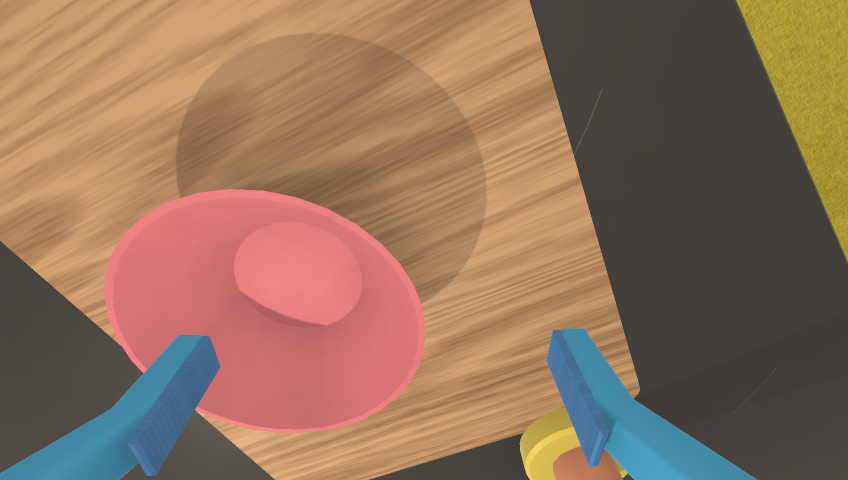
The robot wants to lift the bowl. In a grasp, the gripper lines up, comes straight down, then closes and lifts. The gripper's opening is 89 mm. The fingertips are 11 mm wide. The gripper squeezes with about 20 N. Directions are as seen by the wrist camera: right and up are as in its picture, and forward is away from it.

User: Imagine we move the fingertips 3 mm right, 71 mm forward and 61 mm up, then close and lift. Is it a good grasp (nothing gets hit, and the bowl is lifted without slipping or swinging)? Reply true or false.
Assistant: false
